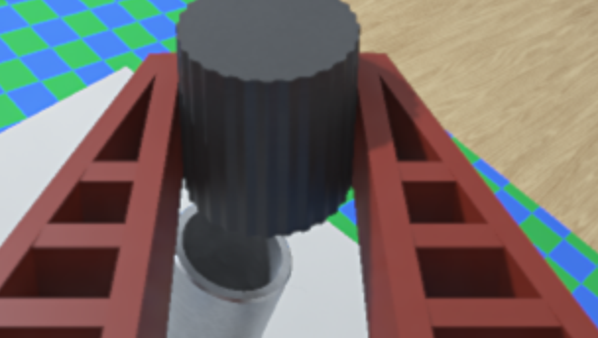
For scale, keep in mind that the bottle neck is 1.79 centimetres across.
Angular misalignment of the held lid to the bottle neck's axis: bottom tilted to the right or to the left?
Right
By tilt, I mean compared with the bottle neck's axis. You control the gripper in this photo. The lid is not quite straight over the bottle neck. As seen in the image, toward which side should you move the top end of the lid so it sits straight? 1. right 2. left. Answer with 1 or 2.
1
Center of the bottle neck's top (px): (232, 246)
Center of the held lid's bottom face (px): (267, 174)
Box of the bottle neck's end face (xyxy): [170, 197, 293, 301]
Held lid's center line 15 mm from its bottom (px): (267, 83)
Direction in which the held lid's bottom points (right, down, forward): [0.00, 0.89, 0.46]
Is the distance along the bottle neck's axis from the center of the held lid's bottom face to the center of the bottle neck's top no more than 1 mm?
No
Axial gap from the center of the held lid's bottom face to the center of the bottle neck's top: 13.9 mm
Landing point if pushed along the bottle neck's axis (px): (237, 245)
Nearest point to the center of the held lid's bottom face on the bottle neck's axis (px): (262, 175)
